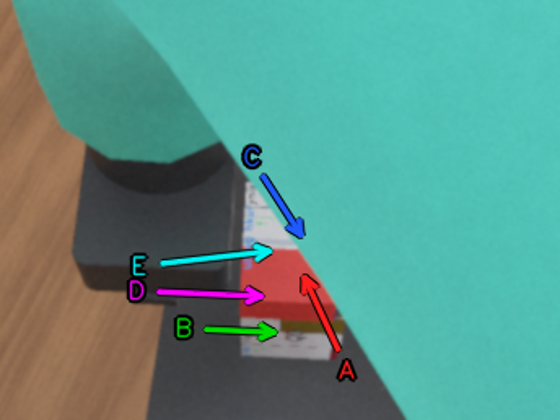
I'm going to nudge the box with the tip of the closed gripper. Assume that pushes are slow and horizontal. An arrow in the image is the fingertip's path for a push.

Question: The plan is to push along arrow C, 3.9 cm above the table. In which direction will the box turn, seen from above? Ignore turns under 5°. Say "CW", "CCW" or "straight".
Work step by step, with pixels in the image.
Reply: The push goes from [263, 176] to [300, 234].
In the image, it goes mostly down.
The center of mass is at [293, 275].
The push's line passes right of the center of mass.
Pushing down, right of the center of mass, turns it clockwise.
Answer: CW
